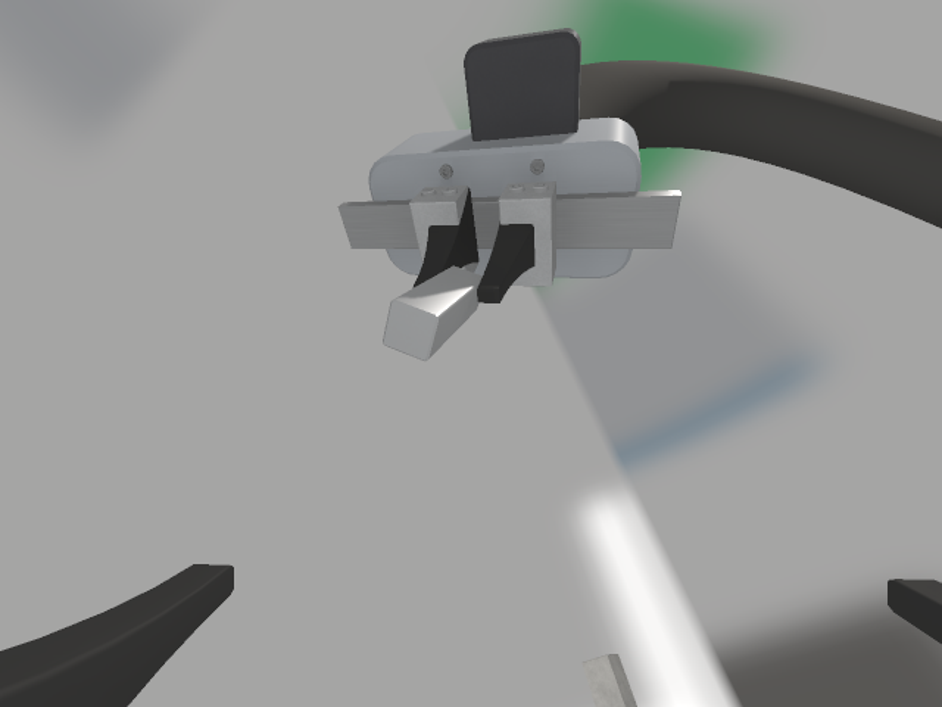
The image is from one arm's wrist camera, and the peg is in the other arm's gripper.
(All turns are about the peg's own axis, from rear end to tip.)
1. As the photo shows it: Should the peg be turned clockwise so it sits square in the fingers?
no
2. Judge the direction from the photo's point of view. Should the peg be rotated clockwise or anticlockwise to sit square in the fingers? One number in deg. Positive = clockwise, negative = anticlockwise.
-19
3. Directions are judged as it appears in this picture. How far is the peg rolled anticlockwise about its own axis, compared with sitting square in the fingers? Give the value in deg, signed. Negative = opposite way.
-19
